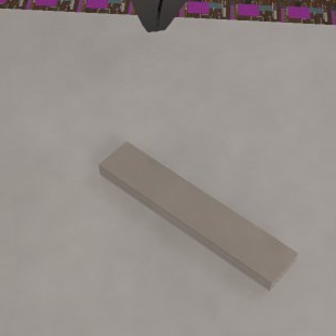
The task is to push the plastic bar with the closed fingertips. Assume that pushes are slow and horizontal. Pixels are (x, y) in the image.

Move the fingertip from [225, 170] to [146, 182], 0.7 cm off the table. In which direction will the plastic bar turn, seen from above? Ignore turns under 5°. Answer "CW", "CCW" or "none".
CCW
